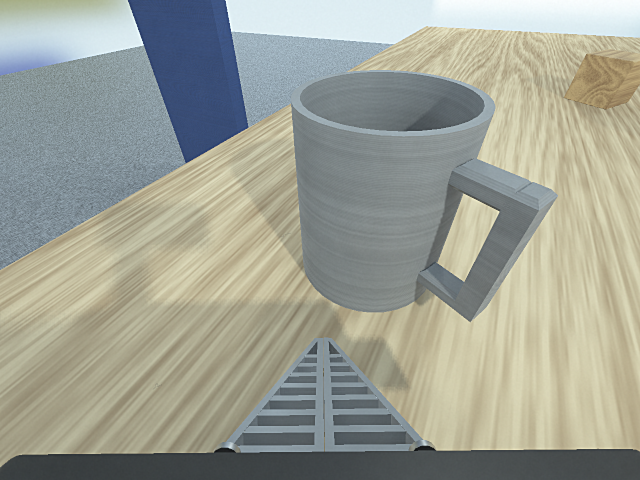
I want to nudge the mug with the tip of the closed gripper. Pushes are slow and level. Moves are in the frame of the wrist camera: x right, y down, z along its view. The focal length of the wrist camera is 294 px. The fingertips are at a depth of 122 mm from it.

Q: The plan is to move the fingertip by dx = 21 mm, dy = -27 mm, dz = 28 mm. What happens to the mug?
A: It slides along with almost no turn.

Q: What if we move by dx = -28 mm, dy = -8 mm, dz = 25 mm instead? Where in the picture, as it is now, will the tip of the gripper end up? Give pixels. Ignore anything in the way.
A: (266, 313)

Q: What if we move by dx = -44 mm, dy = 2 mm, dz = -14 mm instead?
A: (204, 366)

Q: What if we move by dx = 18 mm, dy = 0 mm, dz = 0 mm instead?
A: (367, 347)

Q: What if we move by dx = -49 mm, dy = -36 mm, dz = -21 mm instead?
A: (181, 263)
